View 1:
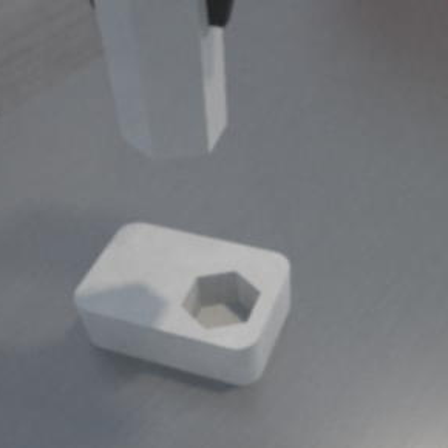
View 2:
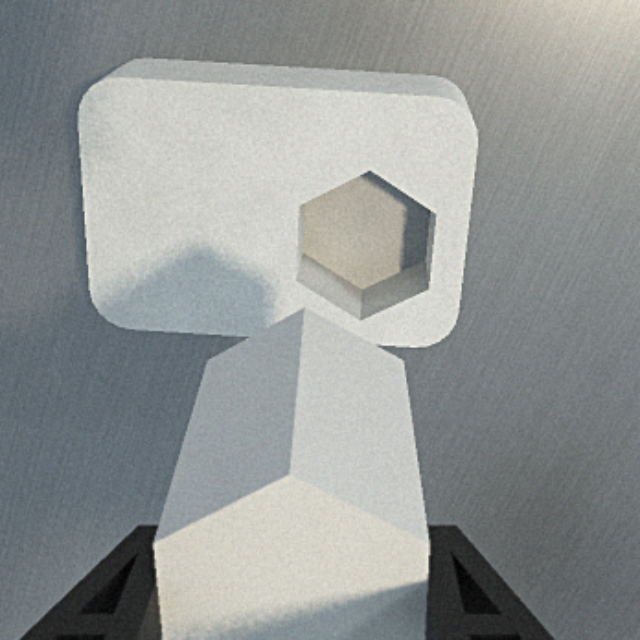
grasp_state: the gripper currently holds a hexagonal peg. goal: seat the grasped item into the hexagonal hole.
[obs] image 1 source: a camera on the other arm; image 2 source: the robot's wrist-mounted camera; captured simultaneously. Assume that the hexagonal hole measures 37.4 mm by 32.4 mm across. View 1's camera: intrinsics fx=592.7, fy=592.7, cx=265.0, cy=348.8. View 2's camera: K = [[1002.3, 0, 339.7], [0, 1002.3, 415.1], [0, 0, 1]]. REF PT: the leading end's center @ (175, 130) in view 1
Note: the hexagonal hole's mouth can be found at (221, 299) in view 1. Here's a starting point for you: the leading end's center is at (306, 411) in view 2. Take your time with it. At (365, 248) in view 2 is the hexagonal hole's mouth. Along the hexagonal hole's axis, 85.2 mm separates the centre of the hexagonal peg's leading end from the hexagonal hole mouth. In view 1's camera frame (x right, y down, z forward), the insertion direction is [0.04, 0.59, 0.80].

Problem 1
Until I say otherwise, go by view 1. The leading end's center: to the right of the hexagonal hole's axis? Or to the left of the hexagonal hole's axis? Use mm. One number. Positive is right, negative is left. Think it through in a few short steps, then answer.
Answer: Leading end at (175, 130), hexagonal hole at (221, 299)
Gap along the axis ≈ 85.2 mm
Pushed straight in, it lands at (204, 295)
Its miss has a component of 15.8 px left
Scale that way ≈ 2.18 px/mm
Offset = 15.8 / 2.18 = 7.2 mm
So: -7.2

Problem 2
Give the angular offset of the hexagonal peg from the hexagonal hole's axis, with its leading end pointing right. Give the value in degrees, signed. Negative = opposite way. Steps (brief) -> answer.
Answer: Leading end at (175, 130)
30 mm back along its center line: (163, 42)
If it were straight, that would be at (159, 43)
The difference has a component of 4.3 px right
At about 3.3 px/mm, that's 4.3 / 3.3 = 1.3 mm
Its rear end leans asin(1.3 / 30) = 2° that way, so its leading end points left
So: -2

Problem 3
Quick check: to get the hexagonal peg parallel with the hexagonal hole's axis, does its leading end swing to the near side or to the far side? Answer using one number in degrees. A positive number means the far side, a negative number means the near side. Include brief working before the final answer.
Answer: If it were straight, the hexagonal peg would be seen about 57° from end-on
It's seen about 57° from end-on
Its rear end leans 57 - 57 = 0°
So: 0

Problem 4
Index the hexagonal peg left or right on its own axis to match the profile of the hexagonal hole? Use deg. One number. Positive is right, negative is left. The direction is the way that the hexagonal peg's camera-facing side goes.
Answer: -3

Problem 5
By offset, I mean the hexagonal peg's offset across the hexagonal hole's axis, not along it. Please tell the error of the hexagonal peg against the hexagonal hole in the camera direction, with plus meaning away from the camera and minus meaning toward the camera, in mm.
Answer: +3.8 mm

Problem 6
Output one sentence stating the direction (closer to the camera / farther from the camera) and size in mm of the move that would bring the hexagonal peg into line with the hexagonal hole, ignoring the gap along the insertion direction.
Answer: Move it 3.8 mm closer to the camera.
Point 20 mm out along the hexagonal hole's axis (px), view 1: (216, 268)
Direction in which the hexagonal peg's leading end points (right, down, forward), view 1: [-0.01, 0.60, 0.80]
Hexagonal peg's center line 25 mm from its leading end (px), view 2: (301, 489)
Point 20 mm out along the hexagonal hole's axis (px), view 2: (363, 277)
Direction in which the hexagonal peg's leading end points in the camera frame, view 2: [0.00, -0.45, 0.89]
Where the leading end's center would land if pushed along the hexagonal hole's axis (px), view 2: (330, 247)
